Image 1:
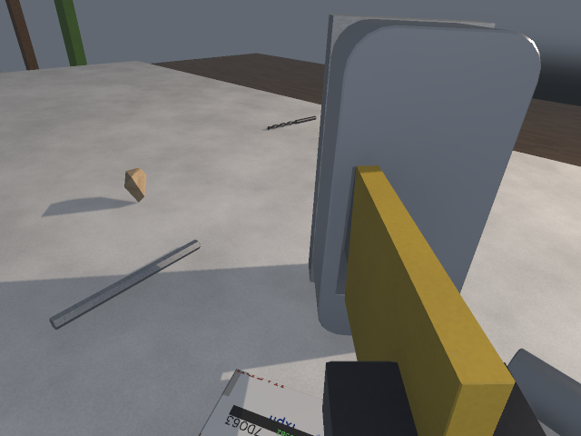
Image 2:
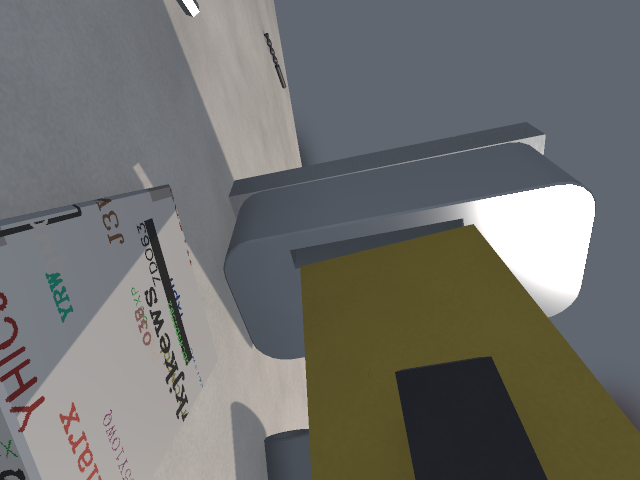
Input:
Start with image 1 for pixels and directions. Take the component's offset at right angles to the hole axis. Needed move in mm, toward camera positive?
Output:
-2.0 mm
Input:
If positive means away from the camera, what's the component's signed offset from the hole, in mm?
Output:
-2.0 mm
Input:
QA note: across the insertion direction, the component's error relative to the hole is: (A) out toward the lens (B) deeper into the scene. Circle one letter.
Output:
A
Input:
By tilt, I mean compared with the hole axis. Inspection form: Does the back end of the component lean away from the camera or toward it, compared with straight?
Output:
The back end leans 2.6° toward the camera.
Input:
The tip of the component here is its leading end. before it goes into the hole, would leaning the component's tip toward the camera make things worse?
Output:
no
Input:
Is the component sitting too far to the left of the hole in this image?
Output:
No
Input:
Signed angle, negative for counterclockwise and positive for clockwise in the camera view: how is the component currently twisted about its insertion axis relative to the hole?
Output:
-2.4°
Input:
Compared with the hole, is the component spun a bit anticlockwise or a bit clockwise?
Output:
anticlockwise
